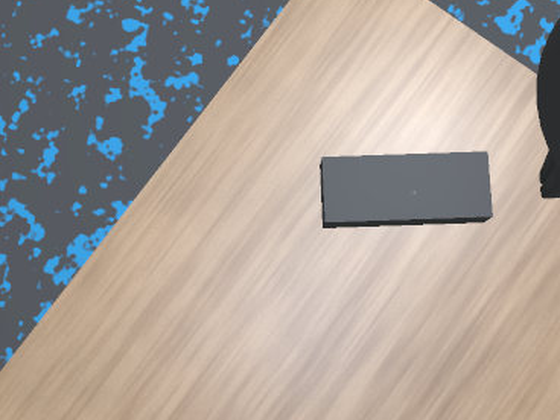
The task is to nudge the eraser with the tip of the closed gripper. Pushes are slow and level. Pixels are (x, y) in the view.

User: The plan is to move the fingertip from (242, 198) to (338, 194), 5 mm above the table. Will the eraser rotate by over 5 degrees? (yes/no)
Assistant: no
